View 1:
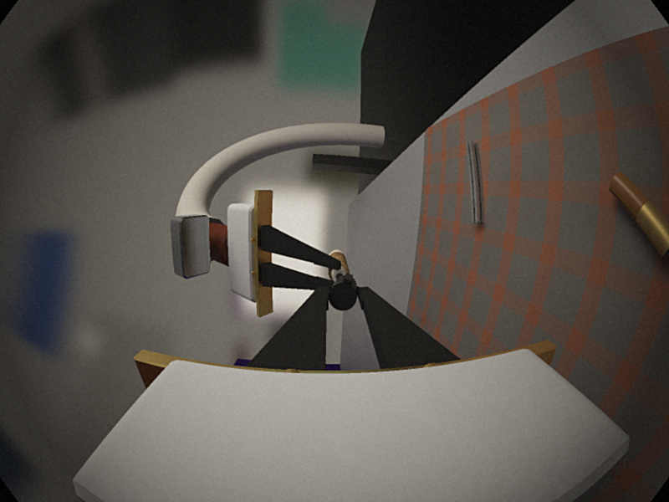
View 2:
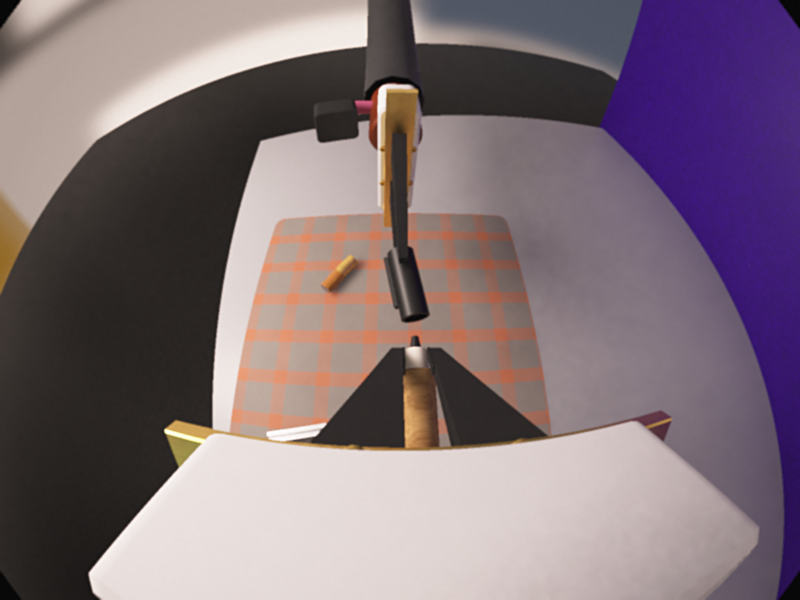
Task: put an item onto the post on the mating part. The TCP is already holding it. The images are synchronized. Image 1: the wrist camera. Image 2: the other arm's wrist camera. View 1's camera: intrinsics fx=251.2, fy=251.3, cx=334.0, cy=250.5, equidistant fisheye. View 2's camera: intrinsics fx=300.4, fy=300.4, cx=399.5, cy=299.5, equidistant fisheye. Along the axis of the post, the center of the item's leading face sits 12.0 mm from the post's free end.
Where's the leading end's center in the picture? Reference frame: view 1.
(345, 286)
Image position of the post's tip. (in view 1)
(339, 279)
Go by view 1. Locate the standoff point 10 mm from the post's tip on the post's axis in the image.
(340, 283)
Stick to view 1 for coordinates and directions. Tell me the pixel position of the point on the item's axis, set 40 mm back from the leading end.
(342, 296)
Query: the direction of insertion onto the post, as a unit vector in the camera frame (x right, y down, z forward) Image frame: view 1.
[-0.02, -0.18, 0.98]
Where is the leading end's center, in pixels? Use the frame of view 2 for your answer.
(415, 318)
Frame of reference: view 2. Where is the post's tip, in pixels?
(414, 336)
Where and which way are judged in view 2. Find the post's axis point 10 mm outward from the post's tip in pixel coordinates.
(413, 318)
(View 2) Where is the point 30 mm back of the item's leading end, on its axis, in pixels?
(404, 269)
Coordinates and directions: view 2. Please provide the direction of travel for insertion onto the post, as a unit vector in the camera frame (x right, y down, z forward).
[0.04, 0.89, -0.45]
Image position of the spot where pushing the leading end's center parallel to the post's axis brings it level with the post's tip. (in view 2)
(416, 339)
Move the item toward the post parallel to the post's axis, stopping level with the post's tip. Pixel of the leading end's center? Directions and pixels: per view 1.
(344, 281)
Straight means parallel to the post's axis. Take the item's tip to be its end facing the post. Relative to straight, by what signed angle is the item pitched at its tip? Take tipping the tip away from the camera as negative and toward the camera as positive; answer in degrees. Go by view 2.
-7°
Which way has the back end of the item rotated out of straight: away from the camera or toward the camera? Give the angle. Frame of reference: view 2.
Toward the camera, 7°
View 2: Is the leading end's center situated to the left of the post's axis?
No
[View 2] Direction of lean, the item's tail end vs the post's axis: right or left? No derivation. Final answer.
Left
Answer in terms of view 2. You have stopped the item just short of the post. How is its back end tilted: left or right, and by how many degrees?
Left, 9°
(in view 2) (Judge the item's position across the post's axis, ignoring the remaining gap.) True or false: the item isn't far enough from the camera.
False
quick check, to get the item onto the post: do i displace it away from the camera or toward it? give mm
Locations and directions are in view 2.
toward the camera, 3.9 mm
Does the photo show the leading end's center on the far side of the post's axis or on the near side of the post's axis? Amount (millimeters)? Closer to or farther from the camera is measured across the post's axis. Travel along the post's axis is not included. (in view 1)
Far side, 2.1 mm
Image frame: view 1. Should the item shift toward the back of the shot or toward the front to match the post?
Toward the front
